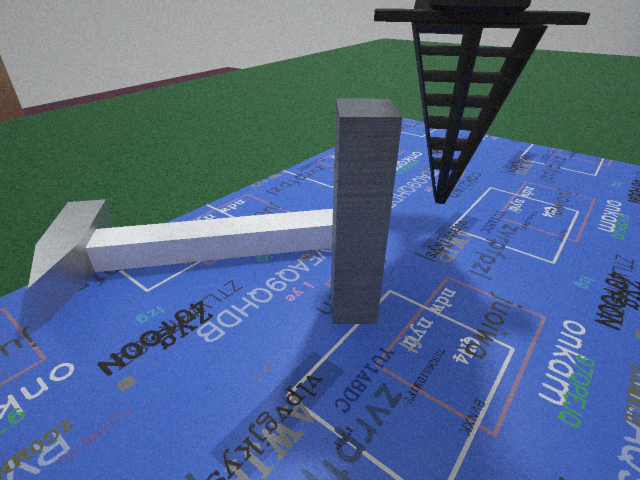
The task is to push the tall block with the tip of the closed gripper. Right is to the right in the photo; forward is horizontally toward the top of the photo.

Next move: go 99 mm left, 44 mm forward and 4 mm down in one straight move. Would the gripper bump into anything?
No.
